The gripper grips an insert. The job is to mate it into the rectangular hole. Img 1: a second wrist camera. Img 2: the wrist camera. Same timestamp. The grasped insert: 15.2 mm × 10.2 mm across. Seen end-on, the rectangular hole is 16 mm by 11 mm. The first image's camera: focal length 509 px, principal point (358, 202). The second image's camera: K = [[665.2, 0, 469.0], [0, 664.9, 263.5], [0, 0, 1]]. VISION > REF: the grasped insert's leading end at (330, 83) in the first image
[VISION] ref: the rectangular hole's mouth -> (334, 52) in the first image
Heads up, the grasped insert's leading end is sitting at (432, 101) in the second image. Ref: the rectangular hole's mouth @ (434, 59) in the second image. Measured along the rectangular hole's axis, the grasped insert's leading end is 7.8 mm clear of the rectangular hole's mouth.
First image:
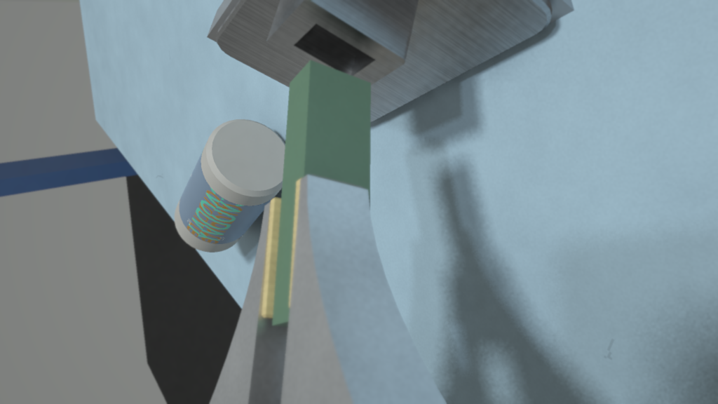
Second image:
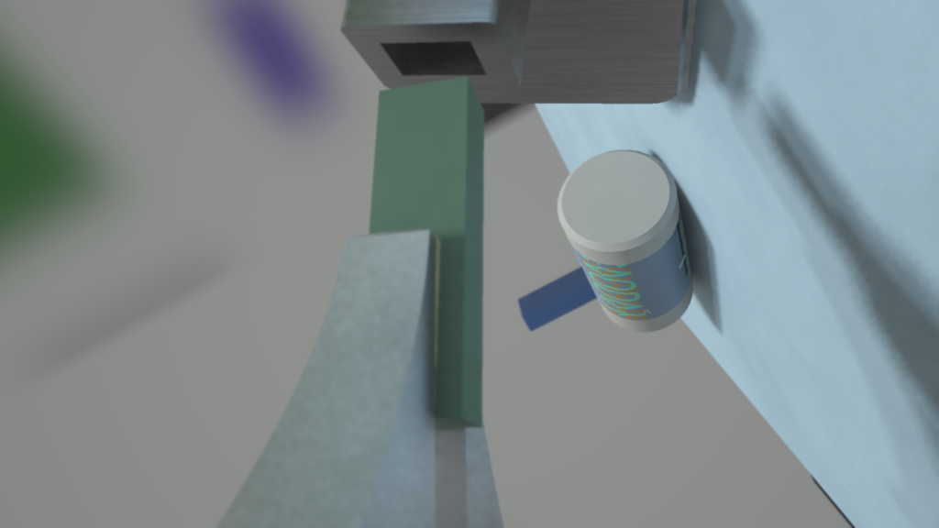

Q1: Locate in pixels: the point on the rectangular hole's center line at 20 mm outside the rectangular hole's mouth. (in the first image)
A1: (313, 128)
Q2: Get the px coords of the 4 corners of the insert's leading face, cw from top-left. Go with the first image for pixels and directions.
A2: (310, 59), (370, 82), (347, 103), (289, 83)
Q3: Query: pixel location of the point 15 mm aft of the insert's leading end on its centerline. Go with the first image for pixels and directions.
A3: (327, 142)
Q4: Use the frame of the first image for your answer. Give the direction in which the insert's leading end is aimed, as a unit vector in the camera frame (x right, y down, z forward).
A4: [0.01, -0.94, 0.35]
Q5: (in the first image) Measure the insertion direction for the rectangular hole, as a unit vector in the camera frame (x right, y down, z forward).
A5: [0.21, -0.92, 0.33]
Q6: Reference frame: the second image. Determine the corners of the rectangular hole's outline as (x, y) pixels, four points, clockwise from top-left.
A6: (379, 43), (470, 41), (486, 74), (402, 75)
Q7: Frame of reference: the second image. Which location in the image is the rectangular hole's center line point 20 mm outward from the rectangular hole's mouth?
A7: (417, 168)
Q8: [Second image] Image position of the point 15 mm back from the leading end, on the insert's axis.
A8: (429, 180)
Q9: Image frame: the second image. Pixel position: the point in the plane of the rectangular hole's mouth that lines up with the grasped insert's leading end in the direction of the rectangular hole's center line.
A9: (439, 59)
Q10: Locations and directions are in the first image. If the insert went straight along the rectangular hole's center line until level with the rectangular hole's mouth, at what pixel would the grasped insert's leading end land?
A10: (337, 54)
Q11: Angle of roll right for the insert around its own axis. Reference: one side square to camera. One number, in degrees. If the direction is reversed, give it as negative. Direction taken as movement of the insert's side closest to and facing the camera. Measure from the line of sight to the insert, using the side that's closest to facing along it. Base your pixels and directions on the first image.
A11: 28
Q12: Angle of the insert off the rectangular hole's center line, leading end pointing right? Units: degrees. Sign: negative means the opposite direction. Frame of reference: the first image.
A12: -11
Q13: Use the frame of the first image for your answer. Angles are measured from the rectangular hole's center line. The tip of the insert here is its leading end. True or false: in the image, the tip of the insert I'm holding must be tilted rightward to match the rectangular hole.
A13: True
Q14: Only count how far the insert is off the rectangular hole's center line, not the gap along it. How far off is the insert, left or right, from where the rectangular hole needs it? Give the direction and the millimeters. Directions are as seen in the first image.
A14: 0.9 mm right
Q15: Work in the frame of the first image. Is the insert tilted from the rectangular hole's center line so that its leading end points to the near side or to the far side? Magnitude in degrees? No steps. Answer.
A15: 3 degrees to the far side
